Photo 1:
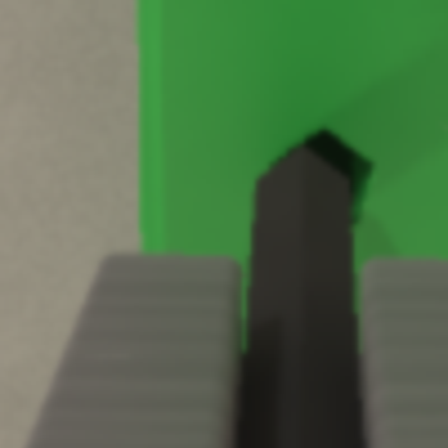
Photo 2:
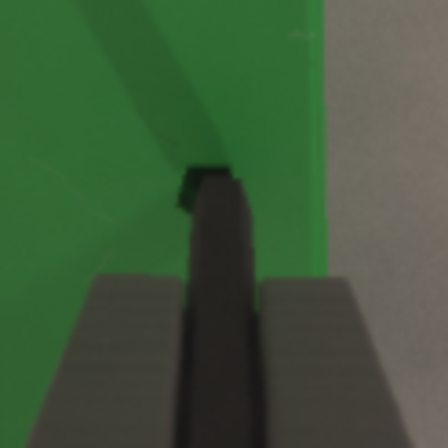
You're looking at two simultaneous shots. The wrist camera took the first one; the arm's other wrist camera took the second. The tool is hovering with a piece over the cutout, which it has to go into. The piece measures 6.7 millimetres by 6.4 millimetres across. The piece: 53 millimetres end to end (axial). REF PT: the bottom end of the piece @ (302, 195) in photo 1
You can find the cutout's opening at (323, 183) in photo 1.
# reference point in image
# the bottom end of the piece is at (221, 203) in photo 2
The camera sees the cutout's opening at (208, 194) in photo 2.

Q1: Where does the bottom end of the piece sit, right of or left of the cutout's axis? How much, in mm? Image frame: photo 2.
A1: 1.5 mm right
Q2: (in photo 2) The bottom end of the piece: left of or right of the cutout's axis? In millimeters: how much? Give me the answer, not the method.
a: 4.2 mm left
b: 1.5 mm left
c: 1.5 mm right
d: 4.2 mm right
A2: c
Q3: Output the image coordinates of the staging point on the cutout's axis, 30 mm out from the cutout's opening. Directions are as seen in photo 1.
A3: (327, 413)
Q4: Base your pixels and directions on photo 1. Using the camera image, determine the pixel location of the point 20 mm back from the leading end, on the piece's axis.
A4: (301, 337)
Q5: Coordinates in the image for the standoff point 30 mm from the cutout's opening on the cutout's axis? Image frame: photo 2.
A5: (204, 325)
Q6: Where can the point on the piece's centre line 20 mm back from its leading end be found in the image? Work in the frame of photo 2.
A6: (221, 287)
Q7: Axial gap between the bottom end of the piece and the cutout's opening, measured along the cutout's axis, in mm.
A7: 2.3 mm
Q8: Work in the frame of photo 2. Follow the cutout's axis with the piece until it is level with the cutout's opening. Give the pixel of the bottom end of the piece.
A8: (221, 195)
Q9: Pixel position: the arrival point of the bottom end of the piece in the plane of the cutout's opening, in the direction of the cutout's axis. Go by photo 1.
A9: (302, 181)
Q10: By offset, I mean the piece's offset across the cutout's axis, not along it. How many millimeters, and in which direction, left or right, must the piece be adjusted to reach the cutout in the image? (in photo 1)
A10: 1.5 mm, right
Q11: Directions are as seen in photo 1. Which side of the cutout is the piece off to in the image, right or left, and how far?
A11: Left, 1.5 mm
